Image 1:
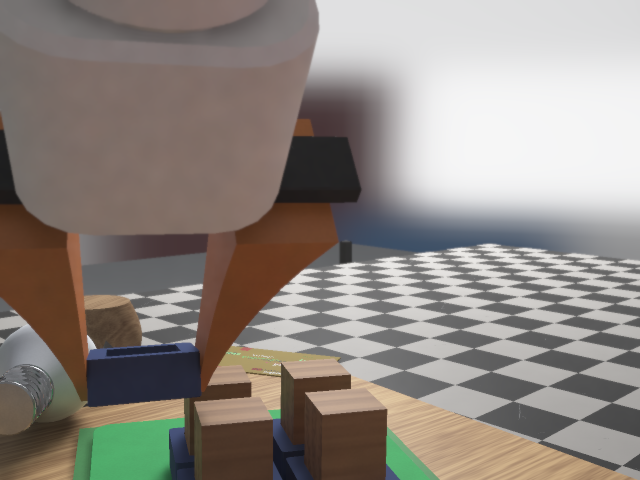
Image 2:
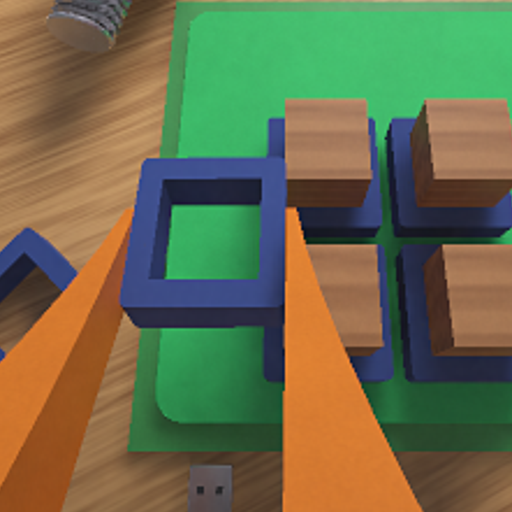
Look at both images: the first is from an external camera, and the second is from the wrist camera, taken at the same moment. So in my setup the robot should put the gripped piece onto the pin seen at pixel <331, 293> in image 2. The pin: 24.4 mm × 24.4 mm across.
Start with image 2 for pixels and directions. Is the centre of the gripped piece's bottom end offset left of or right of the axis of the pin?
Left
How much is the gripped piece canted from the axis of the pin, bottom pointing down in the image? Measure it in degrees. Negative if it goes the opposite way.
10
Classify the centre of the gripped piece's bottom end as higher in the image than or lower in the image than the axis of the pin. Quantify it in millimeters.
9.0 mm higher
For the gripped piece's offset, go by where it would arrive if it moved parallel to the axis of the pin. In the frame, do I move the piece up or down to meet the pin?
down
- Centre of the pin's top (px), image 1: [232, 410]
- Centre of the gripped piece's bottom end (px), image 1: [144, 393]
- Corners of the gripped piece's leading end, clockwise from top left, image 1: [91, 390], [191, 381], [202, 396], [87, 407]
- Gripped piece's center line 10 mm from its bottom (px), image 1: [143, 365]
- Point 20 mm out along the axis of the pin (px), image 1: [232, 355]
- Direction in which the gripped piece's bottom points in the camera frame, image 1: [0.05, 1.00, -0.04]
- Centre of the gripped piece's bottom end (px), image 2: [214, 251]
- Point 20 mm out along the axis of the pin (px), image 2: [336, 278]
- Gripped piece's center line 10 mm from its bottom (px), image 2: [210, 235]
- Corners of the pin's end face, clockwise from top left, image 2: [284, 243], [376, 243], [383, 346], [284, 346]
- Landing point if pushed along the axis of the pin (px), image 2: [217, 256]
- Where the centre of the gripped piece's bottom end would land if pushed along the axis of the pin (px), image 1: [144, 408]
